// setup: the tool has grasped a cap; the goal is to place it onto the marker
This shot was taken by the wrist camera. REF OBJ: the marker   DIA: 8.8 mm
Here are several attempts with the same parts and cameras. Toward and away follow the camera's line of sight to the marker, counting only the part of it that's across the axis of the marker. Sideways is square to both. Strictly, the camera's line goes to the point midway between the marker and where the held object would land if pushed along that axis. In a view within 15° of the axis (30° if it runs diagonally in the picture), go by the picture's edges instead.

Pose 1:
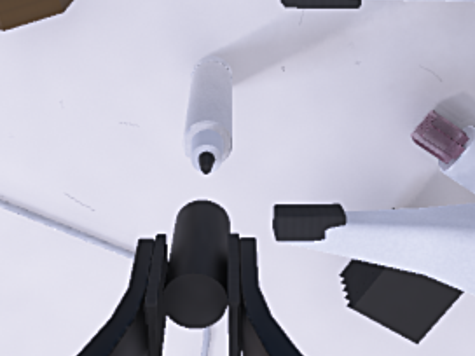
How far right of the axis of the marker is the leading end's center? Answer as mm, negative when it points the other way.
0
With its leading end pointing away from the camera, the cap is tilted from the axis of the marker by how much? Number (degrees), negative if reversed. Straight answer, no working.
1
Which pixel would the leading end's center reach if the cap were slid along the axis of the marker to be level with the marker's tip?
[206, 175]
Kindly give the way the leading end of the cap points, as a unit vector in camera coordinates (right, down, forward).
[0.00, -0.39, 0.92]
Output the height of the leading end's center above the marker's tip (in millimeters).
25 mm

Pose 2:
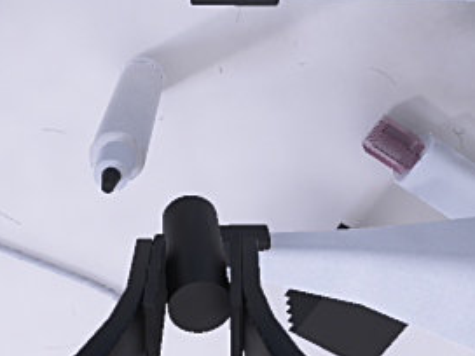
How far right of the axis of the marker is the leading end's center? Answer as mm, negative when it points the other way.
19
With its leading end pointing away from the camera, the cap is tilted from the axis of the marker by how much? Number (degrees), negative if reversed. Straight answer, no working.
-3
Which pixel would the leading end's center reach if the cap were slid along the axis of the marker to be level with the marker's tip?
[190, 209]
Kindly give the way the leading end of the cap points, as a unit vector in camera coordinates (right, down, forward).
[-0.13, -0.48, 0.87]
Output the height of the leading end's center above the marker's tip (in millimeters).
4 mm

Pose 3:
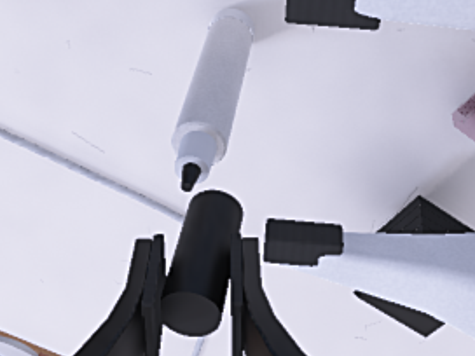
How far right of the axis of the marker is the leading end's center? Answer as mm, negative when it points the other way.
7
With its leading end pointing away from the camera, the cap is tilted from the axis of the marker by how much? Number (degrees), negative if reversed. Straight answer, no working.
0
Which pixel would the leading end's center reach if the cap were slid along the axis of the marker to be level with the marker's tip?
[219, 196]
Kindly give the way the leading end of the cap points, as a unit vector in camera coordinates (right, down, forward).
[0.13, -0.58, 0.80]
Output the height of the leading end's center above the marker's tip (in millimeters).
5 mm

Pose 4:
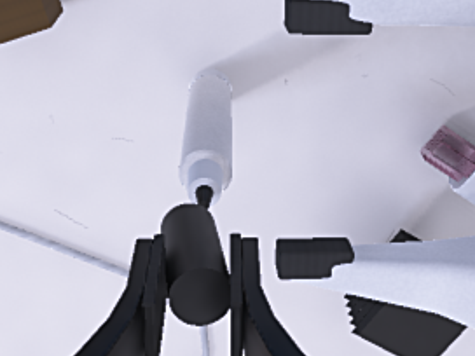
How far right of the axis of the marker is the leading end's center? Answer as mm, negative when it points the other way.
-3
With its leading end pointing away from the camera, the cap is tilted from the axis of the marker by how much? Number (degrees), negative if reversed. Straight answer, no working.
7
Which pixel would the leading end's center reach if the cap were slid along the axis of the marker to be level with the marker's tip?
[190, 206]
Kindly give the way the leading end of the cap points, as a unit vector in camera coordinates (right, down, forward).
[-0.15, -0.33, 0.93]
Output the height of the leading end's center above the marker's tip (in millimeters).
9 mm

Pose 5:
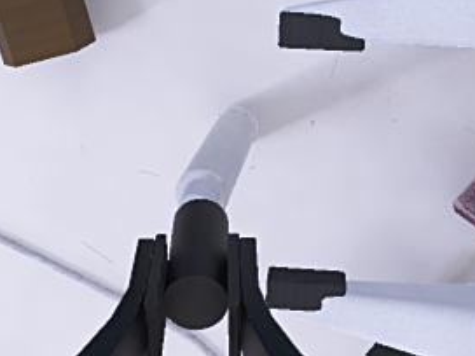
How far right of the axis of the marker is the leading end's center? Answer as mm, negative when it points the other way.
3
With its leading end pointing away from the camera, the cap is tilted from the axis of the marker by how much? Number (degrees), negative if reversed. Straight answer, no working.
-1
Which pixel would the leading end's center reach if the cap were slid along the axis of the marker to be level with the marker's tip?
[204, 214]
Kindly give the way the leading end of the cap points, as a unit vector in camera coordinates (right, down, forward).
[-0.02, -0.41, 0.91]
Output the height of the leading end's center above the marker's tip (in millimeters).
4 mm

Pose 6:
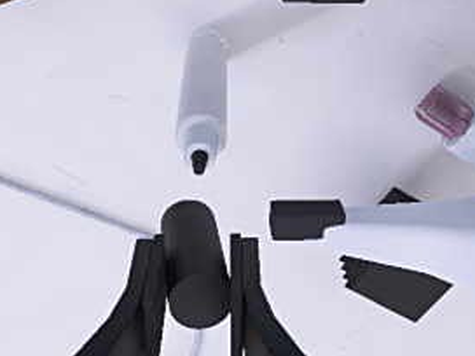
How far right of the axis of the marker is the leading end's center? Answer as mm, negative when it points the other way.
-2
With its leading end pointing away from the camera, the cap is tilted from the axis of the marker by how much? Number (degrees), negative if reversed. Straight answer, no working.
7
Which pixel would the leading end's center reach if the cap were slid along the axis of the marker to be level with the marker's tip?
[191, 182]
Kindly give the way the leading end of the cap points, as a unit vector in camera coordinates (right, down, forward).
[-0.15, -0.40, 0.90]
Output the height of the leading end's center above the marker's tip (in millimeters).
17 mm

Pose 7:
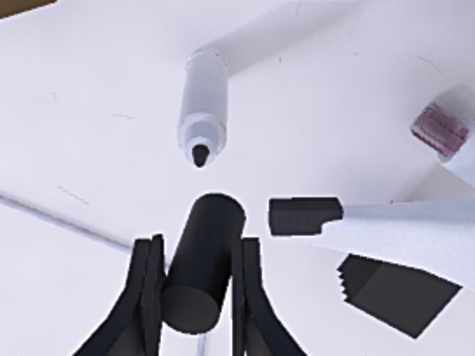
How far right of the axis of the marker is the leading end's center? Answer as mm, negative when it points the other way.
5
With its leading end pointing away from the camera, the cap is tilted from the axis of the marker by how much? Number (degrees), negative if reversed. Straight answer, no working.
-8
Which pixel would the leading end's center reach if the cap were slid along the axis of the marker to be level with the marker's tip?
[219, 170]
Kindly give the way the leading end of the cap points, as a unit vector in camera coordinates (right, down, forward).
[0.16, -0.52, 0.84]
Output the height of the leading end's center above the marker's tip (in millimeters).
22 mm

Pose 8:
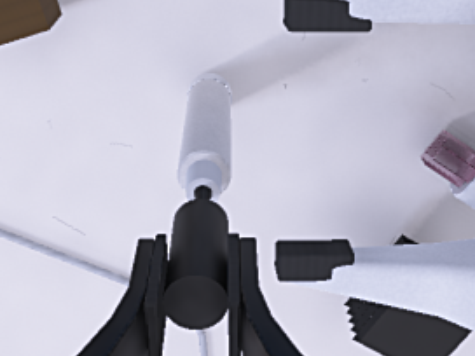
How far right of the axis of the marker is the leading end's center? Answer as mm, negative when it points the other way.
0
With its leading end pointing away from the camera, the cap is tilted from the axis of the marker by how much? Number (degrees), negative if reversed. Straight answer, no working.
0
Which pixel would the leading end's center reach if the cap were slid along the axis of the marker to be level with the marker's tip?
[202, 206]
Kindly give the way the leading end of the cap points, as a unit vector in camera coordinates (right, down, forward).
[-0.02, -0.41, 0.91]
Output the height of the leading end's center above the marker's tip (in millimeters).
7 mm
